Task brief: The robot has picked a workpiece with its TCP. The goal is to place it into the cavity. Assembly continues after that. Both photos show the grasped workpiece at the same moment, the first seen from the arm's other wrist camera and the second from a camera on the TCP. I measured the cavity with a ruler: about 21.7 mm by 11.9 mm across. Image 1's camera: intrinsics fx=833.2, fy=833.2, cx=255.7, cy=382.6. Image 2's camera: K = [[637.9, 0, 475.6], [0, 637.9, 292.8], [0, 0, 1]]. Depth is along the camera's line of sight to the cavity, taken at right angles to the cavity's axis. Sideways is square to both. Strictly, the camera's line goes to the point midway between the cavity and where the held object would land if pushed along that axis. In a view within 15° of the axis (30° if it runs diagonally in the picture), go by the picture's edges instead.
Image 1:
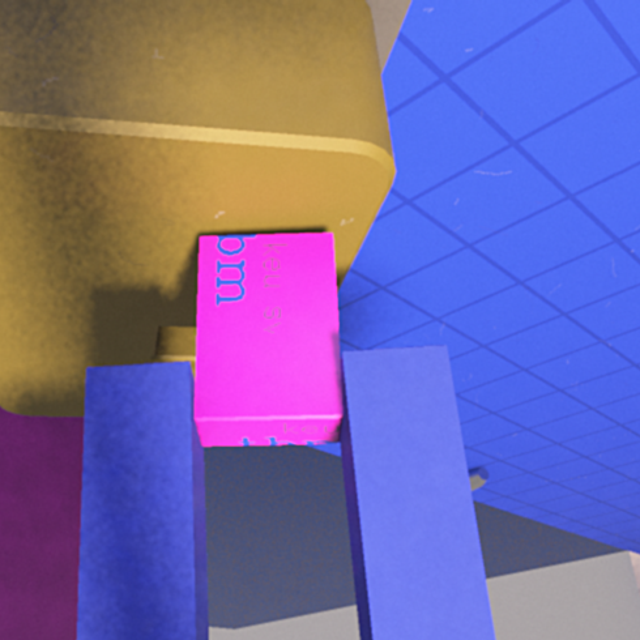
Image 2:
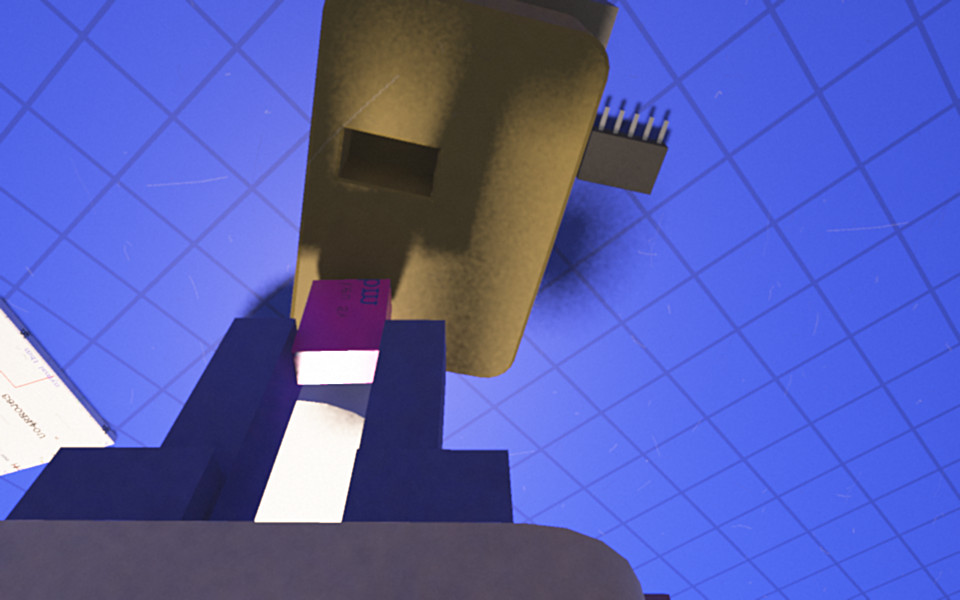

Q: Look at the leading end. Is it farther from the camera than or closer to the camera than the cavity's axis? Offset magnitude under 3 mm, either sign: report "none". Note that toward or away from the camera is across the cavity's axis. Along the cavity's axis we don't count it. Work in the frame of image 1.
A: Closer
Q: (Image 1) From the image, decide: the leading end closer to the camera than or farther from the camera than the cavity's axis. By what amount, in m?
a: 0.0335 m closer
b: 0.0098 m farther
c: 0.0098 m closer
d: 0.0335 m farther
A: a
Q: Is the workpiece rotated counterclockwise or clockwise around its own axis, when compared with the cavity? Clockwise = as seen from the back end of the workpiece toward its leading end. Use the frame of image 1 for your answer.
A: Counterclockwise
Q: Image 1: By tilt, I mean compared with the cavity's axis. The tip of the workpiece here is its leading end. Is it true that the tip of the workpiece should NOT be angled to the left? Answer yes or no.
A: no
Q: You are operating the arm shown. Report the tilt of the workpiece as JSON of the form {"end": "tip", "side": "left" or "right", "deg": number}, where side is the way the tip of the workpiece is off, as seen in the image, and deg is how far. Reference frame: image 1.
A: {"end": "tip", "side": "right", "deg": 2.8}
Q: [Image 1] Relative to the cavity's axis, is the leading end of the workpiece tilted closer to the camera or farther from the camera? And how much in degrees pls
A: Farther, 1.8°
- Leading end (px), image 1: (267, 251)
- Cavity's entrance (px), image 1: (215, 345)
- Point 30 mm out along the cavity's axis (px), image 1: (221, 503)
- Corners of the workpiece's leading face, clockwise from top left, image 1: (200, 234), (332, 231), (330, 267), (206, 270)
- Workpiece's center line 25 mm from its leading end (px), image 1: (269, 406)
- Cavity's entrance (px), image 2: (388, 164)
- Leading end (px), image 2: (353, 294)
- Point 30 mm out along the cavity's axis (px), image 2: (371, 218)
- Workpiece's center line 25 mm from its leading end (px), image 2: (341, 356)
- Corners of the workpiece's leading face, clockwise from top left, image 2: (313, 279), (390, 278), (392, 308), (317, 309)
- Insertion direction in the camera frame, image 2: [-0.01, -0.51, 0.86]
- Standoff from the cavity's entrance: 0.0022 m
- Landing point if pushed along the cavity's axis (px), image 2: (354, 289)
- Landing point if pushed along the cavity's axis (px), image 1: (266, 238)
